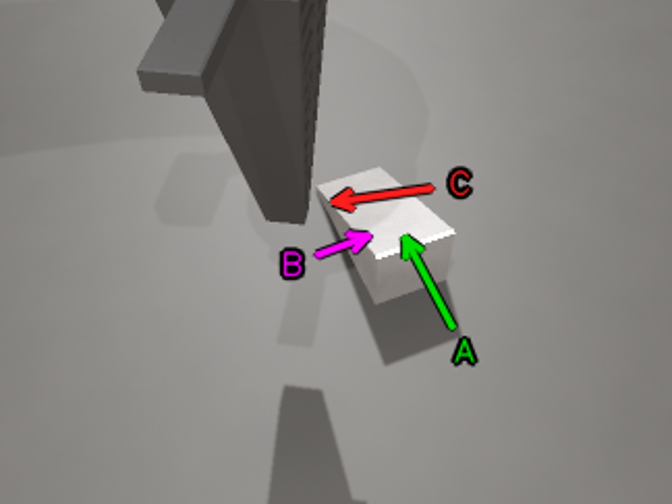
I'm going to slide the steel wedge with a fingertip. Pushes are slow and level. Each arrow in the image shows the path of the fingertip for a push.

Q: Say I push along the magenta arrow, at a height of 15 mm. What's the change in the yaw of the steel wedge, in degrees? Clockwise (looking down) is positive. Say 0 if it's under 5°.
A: 0
